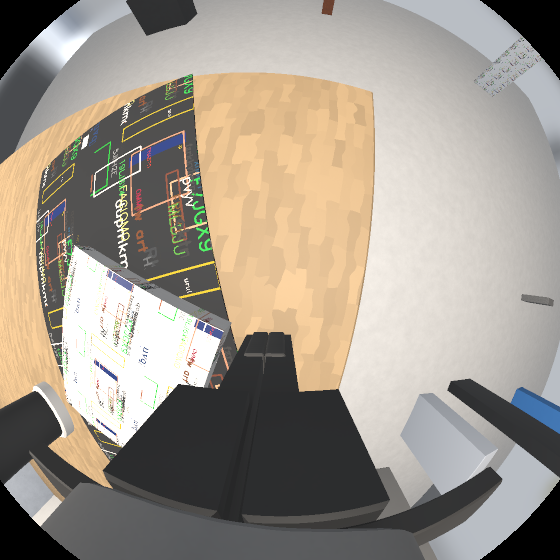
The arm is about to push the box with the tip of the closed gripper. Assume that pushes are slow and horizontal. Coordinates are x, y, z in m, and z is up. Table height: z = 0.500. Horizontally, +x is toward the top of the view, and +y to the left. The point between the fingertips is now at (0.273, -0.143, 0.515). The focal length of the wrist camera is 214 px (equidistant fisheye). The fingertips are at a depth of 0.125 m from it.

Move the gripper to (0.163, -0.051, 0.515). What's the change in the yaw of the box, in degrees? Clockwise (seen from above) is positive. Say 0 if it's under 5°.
10
